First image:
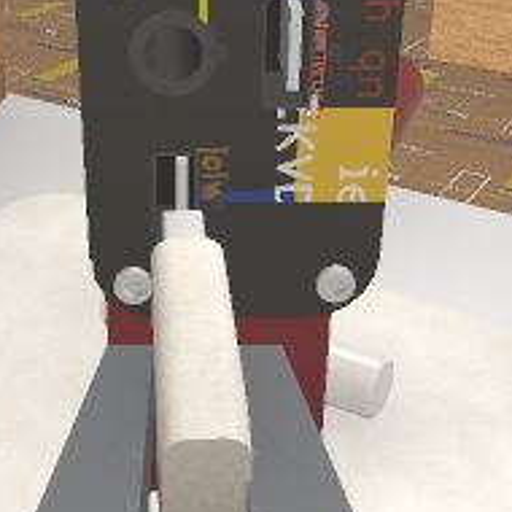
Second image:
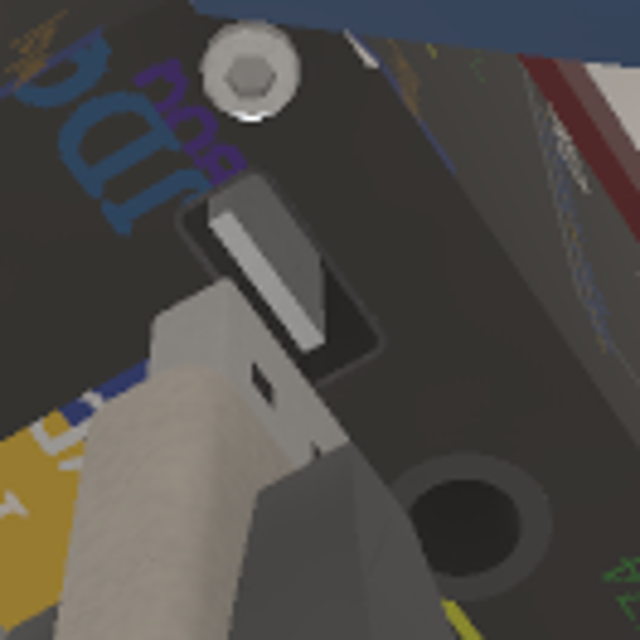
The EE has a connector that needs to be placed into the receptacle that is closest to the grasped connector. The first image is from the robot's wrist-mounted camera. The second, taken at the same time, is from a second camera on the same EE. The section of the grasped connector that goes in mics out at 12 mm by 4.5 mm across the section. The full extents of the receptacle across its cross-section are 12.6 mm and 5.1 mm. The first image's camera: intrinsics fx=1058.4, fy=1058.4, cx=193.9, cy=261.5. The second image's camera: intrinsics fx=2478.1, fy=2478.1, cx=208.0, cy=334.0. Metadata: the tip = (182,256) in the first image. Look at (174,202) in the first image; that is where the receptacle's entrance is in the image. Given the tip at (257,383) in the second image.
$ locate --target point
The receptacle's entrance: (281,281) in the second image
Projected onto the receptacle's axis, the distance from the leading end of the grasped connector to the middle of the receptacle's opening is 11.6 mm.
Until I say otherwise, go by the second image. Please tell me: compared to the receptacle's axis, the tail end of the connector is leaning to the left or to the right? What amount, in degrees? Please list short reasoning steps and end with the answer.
Tip at (257,383)
10 mm back along its center line: (251,498)
If it were straight, that would be at (258,494)
The difference has a component of 7.2 px to the left
At about 21.65 px/mm, that's 7.2 / 21.65 = 0.3 mm
Its tail end leans asin(0.3 / 10) = 2° that way, so its tip points to the right
Final answer: left, 2 deg
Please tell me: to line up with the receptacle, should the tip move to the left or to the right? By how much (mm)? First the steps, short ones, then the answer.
Tip at (257,383), receptacle at (281,281)
Gap along the axis ≈ 11.6 mm
Pushed straight in, it lands at (256,273)
Its miss has a component of 25.5 px to the left
Scale that way ≈ 18.6 px/mm
Offset = 25.5 / 18.6 = 1.4 mm
Final answer: right, 1.4 mm
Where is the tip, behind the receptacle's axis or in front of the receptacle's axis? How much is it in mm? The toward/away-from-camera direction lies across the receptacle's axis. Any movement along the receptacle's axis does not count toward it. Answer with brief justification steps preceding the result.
The second image: tip at (257,383), receptacle at (281,281)
The first image: tip at (182,256), receptacle at (174,202)
Let g be the gap along the axis, d the offset away from the second image's camera, and s the offset to the right in the second image
s ≈ -1.4 mm
In the second image it looks 5.0 mm out along the axis: 0.48 g + 0.88 d + 0.01 s = 5.0
In the first image it looks 6.1 mm out along the axis: 0.44 g - 0.77 d - 0.47 s = 6.1
Solving: g = 11.4 mm, d = -0.5 mm
Final answer: in front, 0.5 mm
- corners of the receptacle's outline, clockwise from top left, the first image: (153,156), (195,155), (195,247), (155,247)
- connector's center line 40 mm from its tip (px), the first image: (203,493)
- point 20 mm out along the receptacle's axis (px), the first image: (174,284)
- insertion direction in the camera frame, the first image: [-0.01, -0.49, 0.87]
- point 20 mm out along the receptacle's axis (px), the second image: (287,484)
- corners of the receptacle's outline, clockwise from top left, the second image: (176,217), (257,169), (383,344), (304,388)
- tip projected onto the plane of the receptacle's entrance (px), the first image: (182,211)
